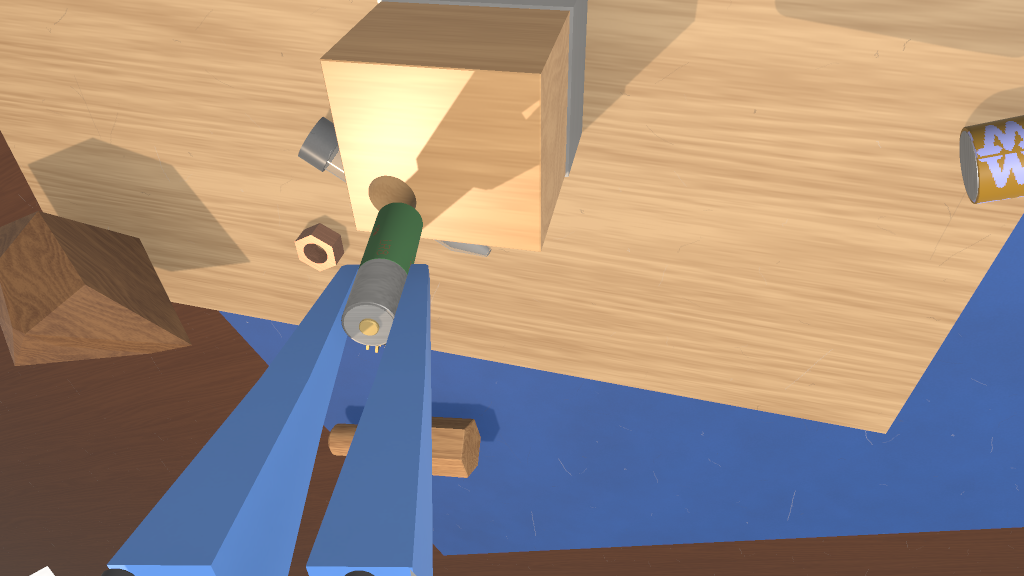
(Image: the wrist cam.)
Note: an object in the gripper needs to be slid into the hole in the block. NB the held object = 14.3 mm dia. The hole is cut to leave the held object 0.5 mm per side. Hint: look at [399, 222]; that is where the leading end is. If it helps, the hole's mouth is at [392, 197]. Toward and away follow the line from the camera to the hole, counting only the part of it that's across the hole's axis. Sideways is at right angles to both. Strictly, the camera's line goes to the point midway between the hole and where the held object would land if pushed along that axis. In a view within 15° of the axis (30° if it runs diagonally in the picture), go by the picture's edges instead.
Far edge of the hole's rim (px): [382, 213]
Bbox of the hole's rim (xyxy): [368, 175, 416, 218]
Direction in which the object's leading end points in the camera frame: [0.03, -0.59, 0.80]
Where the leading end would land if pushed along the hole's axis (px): [402, 217]
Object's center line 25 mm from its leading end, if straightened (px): [369, 272]
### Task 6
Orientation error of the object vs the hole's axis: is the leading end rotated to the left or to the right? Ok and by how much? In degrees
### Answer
7° left
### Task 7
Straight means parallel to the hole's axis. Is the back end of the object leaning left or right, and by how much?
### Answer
Right, 7°
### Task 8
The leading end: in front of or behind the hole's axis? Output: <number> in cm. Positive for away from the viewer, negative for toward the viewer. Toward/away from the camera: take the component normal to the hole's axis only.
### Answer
0.46
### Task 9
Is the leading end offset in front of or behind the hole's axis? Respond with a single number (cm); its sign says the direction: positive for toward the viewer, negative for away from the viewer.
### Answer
-0.46
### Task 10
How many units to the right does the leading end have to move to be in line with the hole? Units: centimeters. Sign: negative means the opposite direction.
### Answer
-0.58
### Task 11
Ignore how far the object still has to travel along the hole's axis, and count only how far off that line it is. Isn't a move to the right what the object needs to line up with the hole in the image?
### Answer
No
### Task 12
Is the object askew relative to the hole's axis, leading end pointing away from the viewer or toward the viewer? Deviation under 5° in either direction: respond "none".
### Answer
Away
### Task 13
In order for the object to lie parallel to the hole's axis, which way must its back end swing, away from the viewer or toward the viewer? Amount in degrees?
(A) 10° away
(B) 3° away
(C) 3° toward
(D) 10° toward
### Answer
A
